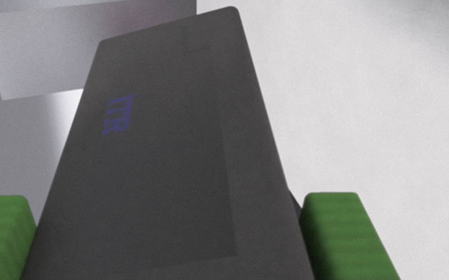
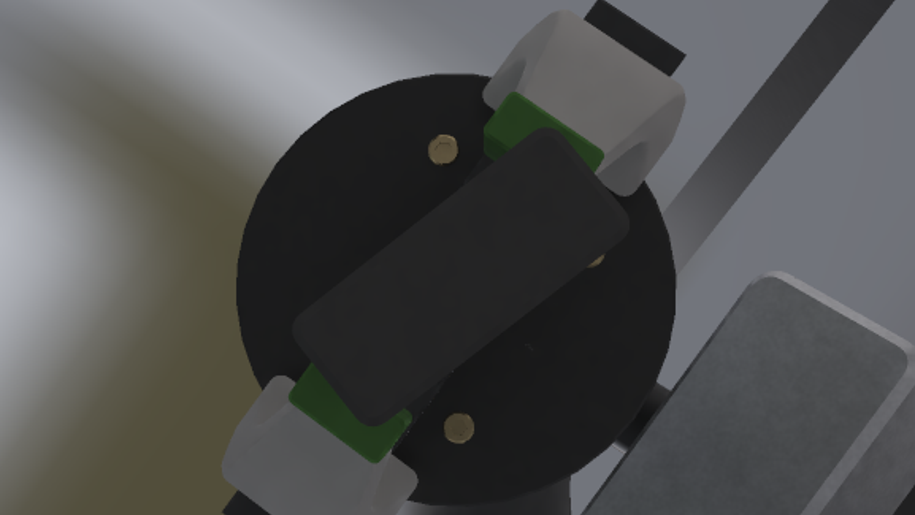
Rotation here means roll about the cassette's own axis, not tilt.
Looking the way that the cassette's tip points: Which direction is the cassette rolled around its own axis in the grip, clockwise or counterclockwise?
Counterclockwise
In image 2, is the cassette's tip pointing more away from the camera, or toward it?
Toward
